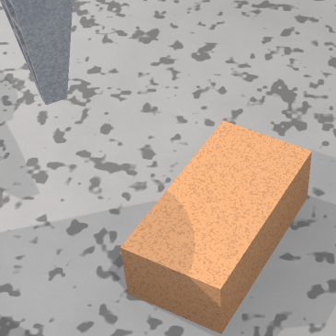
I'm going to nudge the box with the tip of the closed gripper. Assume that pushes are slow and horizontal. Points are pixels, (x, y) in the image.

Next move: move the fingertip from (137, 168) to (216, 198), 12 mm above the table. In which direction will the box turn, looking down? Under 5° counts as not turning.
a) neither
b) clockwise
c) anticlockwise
b
